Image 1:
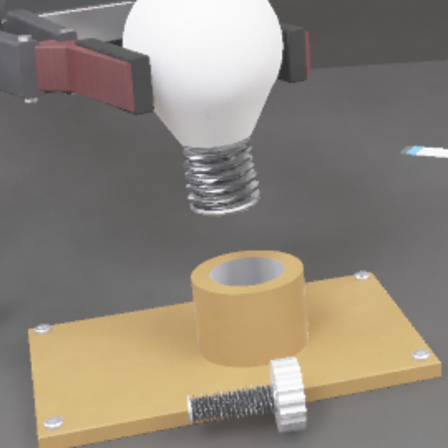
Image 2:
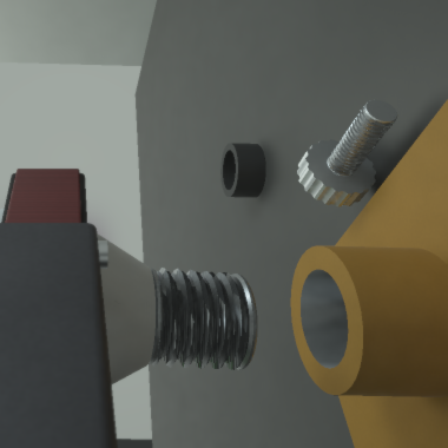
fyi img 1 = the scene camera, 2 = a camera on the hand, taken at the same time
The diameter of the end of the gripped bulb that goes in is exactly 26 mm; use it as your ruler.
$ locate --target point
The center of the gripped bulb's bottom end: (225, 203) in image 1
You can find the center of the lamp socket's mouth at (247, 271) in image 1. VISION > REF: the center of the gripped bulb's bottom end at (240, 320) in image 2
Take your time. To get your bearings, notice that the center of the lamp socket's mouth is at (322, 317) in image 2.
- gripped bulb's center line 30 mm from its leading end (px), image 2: (130, 313)
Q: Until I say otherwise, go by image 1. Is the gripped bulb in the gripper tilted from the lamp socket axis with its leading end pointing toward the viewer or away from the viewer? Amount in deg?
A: away, 1°
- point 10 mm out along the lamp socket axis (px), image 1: (245, 245)
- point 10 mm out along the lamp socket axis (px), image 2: (287, 316)
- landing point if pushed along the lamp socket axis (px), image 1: (231, 269)
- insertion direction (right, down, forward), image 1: [0.05, 0.96, 0.28]
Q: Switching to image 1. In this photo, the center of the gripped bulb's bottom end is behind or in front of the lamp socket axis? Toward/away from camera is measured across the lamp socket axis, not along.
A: behind
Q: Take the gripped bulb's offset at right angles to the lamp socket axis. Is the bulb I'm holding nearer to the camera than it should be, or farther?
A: It's farther than it should be.
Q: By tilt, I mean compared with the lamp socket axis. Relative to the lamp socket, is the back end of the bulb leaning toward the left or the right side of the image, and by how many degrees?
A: Toward the left side, 2 degrees
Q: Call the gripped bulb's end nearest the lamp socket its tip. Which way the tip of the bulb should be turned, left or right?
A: It should be turned to the left.
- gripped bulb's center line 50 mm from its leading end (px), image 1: (206, 70)
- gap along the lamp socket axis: 25.6 mm
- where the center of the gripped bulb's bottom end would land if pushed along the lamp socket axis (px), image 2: (333, 322)
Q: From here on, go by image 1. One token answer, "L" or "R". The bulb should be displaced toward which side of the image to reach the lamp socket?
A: R
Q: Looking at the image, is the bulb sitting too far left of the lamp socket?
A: Yes
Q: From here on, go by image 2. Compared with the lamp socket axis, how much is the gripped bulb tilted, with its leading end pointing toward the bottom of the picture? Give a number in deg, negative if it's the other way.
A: 2
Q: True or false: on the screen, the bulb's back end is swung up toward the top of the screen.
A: True
